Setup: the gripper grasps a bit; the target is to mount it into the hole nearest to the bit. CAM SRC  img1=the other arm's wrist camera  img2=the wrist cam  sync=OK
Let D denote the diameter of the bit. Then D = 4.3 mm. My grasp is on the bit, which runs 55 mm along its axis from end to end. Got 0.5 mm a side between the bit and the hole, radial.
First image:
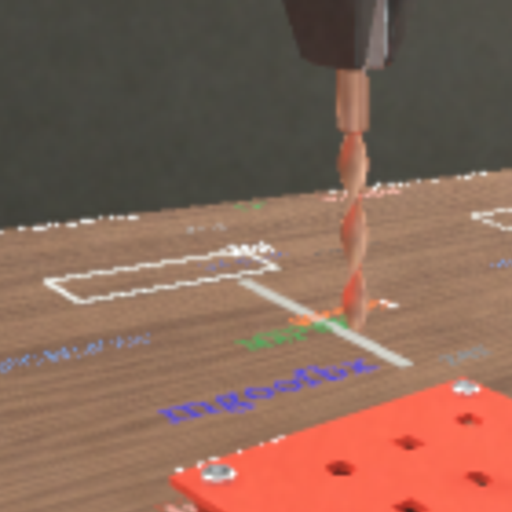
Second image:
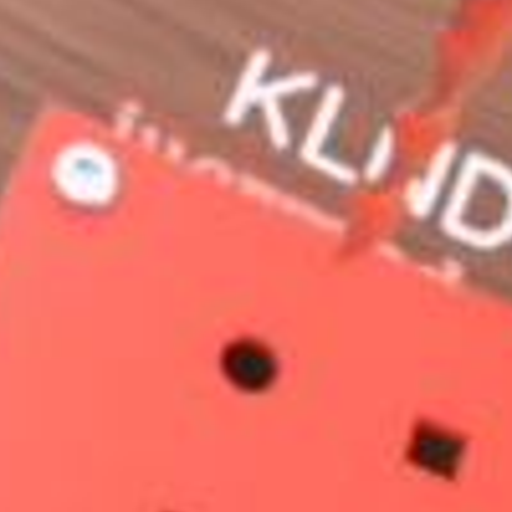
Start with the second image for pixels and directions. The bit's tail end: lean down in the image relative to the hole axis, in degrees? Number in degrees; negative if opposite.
-3

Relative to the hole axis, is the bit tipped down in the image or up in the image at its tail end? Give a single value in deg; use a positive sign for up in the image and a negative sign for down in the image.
3
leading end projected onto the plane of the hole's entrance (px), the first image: (348, 468)
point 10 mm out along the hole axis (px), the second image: (281, 316)
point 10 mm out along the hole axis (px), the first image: (343, 416)

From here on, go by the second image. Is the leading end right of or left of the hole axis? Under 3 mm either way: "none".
none
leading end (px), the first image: (355, 327)
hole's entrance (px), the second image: (249, 363)
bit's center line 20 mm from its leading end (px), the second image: (430, 109)

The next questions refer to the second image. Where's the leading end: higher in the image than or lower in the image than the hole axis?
lower
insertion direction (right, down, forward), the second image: [-0.12, 0.51, 0.85]
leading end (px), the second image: (349, 247)
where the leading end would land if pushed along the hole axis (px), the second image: (258, 377)
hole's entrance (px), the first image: (340, 468)
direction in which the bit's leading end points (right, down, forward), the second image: [-0.11, 0.56, 0.82]
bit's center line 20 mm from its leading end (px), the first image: (353, 202)

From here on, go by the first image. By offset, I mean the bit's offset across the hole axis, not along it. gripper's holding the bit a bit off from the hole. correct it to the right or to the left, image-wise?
to the left

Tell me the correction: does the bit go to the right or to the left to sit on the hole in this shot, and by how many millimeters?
To the left, 1.3 millimeters
